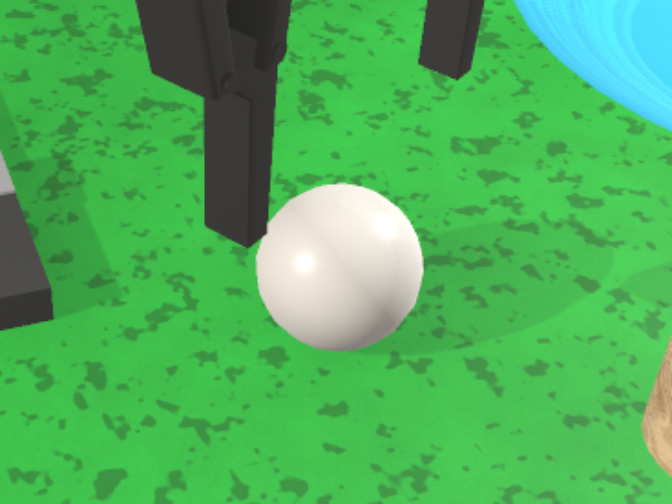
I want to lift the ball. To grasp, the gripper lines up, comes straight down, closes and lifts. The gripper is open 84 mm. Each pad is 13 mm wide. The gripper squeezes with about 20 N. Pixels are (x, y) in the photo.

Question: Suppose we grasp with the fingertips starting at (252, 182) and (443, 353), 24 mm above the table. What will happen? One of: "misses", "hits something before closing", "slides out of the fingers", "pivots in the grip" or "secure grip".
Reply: secure grip
